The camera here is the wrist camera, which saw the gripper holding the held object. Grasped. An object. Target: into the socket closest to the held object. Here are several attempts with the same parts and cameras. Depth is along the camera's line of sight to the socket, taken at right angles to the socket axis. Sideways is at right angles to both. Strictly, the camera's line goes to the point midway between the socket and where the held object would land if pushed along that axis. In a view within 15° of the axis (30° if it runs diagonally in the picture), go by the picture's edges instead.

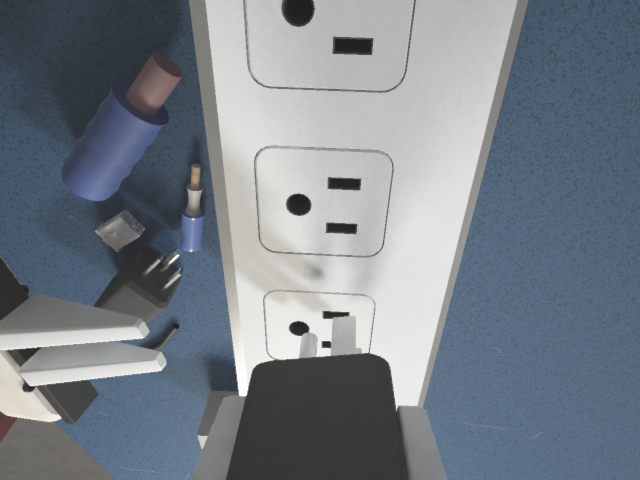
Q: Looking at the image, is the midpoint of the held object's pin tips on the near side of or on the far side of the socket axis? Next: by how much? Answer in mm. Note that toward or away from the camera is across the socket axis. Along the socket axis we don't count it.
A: near side, 5.0 mm

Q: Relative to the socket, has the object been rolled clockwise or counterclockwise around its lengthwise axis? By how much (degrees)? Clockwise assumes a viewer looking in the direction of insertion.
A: counterclockwise, 12°

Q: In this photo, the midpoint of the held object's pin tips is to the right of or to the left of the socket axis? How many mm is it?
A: right, 3.5 mm

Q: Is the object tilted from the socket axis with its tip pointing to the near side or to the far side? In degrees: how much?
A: 0°
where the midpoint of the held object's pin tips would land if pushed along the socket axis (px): (330,318)

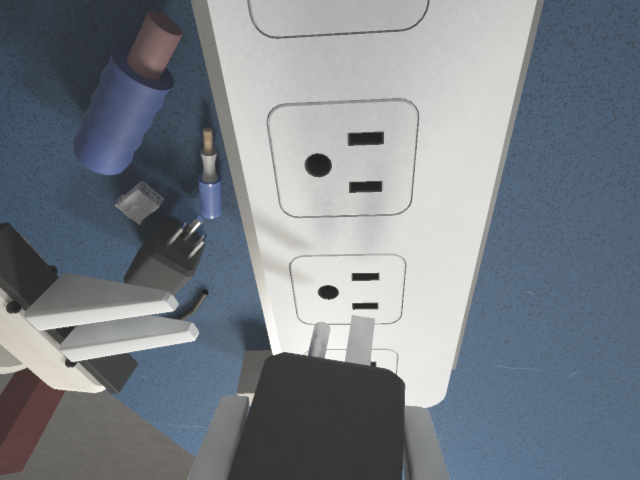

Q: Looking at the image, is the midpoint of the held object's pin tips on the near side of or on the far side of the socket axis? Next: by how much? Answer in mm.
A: far side, 2.9 mm

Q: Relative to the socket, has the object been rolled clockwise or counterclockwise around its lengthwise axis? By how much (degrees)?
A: clockwise, 5°

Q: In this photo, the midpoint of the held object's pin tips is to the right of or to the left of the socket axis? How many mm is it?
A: left, 1.4 mm

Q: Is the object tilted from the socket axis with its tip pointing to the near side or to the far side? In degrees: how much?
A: 0°
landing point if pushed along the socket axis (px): (343,298)

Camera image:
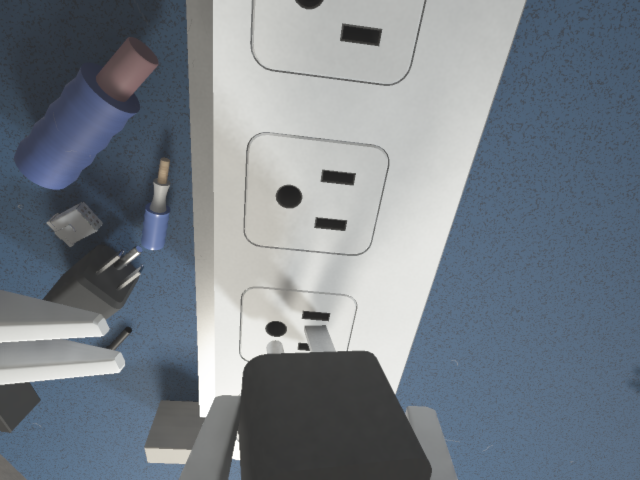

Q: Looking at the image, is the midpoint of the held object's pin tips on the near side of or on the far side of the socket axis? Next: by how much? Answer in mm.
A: far side, 1.7 mm

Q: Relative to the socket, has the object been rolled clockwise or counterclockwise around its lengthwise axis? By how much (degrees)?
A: clockwise, 2°

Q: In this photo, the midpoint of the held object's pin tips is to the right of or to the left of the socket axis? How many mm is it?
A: left, 0.3 mm

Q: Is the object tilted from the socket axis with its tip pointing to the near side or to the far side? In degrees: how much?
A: far side, 7°
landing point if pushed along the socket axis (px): (295,334)

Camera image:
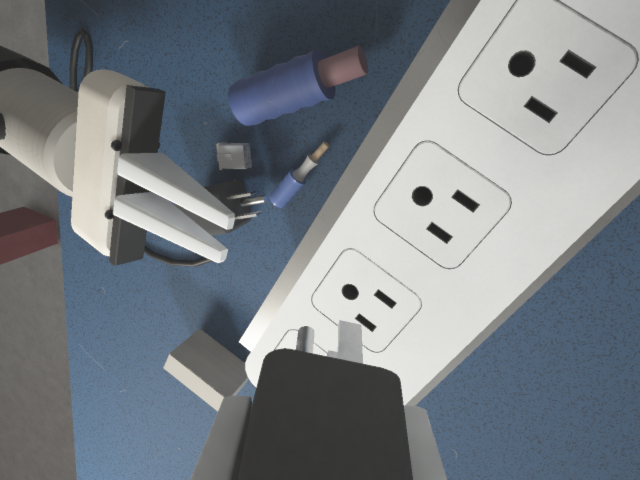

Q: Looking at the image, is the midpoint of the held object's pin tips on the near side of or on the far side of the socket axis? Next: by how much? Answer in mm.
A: near side, 4.1 mm

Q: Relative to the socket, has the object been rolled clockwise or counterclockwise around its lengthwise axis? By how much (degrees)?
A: counterclockwise, 14°

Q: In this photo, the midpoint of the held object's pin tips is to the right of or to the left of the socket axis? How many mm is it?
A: left, 3.9 mm

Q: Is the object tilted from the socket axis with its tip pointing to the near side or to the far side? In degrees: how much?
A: near side, 3°
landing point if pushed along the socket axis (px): (359,287)

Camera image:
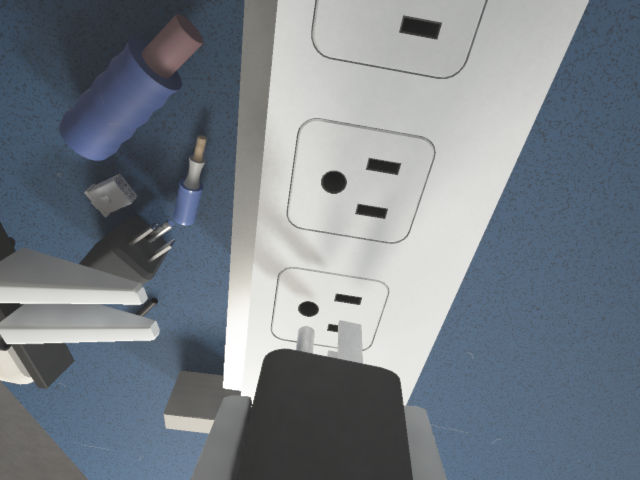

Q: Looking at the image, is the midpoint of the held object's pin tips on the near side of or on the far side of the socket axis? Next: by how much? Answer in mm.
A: near side, 0.3 mm

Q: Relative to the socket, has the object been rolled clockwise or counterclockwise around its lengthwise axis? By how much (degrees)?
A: clockwise, 4°

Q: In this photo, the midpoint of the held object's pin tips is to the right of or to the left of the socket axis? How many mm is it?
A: right, 0.1 mm

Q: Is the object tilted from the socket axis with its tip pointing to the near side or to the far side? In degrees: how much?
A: 0°
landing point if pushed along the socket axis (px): (327,311)

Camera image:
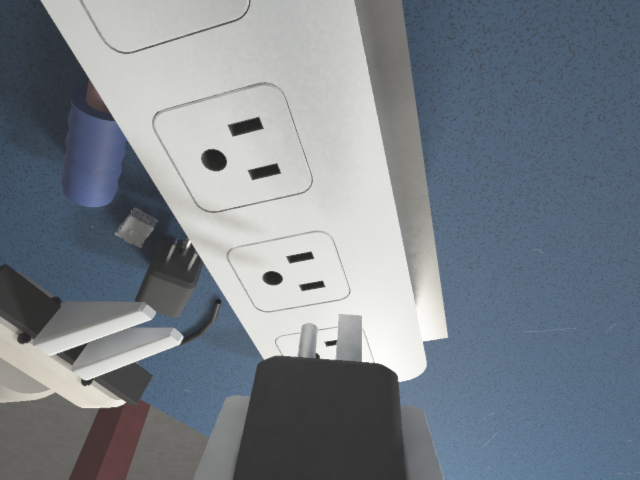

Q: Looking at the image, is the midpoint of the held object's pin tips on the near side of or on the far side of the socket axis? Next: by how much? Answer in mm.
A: far side, 2.6 mm

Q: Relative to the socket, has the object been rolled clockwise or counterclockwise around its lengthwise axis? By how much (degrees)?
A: clockwise, 17°

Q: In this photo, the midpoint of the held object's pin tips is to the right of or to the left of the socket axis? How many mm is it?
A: right, 12.6 mm

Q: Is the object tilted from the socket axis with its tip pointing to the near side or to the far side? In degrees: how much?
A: 0°
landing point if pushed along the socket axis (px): (330,282)

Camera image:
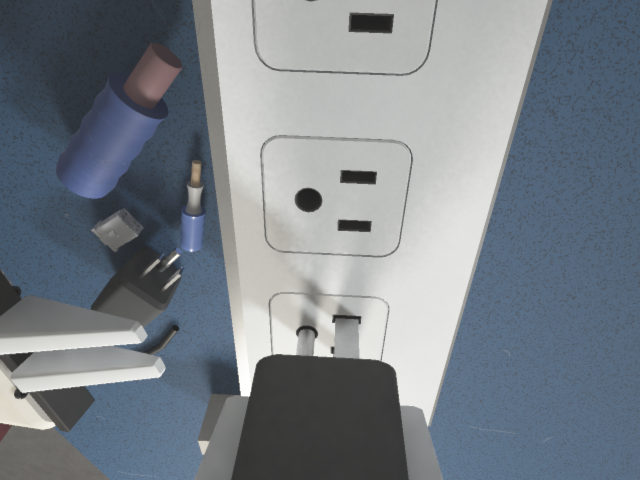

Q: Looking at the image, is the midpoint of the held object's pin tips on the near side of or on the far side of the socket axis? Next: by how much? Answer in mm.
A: 0.0 mm

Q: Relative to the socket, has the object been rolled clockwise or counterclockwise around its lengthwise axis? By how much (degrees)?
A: 0°

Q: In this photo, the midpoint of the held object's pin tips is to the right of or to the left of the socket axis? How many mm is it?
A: 0.0 mm

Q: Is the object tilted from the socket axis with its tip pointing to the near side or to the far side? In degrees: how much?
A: 0°
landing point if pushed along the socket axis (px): (327,334)
